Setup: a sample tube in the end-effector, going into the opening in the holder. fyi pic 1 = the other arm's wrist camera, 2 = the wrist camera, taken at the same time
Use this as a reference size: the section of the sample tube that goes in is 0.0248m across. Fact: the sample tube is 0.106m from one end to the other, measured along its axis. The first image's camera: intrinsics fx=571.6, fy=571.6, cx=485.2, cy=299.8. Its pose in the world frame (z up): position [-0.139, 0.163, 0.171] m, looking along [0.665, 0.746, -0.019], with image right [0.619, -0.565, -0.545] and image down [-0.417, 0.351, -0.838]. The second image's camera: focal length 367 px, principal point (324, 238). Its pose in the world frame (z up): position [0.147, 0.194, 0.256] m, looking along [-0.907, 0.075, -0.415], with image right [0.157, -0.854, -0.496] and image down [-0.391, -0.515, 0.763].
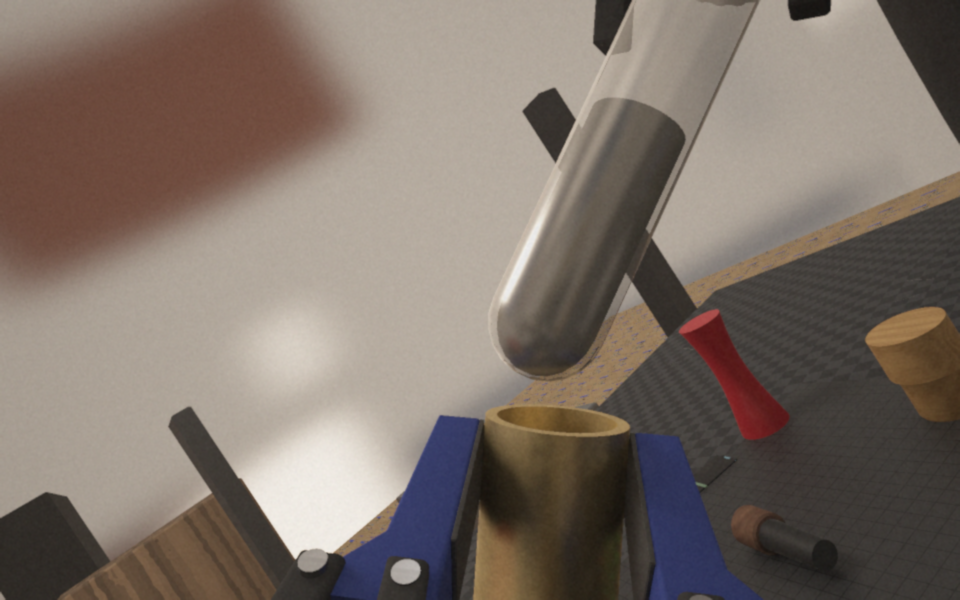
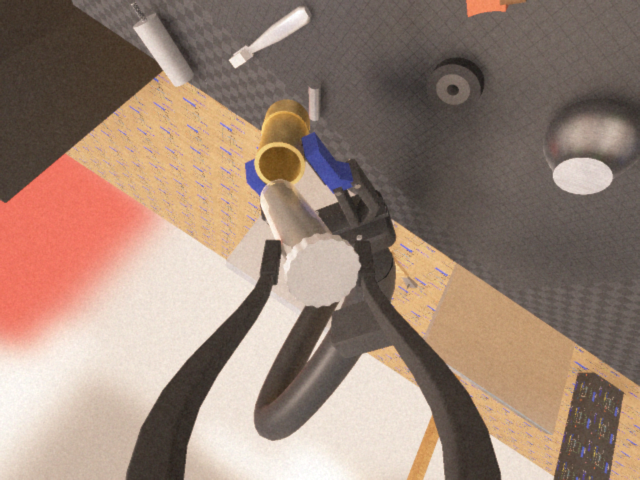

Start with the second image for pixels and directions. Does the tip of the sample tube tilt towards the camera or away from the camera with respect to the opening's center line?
Away
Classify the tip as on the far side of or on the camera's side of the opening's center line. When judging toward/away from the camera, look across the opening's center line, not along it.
Far side
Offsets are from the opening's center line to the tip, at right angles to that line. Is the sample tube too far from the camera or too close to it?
Too far from the camera, by 14 mm.
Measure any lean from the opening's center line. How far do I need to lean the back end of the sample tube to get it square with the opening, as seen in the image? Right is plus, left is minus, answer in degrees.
-12.9°
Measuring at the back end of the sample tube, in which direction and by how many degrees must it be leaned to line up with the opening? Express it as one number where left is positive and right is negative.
+12.9°
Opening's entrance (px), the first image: (556, 418)
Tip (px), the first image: (522, 374)
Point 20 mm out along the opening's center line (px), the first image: (562, 331)
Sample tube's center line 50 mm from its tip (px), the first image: (621, 160)
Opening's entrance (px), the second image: (279, 165)
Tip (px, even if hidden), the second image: (277, 193)
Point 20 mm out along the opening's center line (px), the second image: (277, 181)
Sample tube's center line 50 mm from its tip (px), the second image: (293, 222)
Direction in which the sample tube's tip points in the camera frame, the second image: [-0.29, -0.41, 0.87]
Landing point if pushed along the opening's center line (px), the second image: (278, 185)
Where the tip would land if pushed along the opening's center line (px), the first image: (519, 426)
